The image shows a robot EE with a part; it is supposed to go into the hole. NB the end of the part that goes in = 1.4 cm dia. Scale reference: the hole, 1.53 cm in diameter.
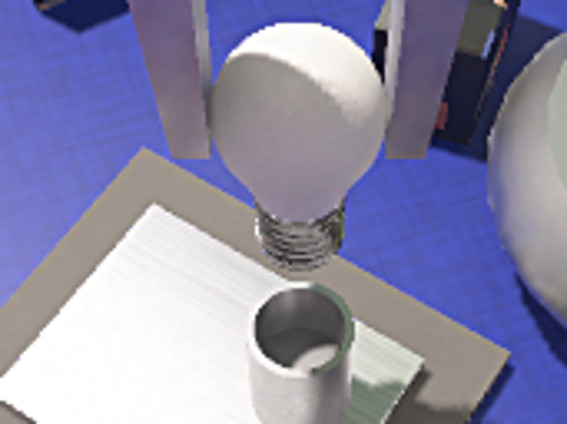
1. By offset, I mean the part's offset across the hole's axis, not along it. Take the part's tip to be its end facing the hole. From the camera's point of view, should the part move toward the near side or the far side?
Toward the near side.
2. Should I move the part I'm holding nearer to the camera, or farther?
I should move it nearer.
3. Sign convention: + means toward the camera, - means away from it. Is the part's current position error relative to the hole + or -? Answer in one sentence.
The error is -.
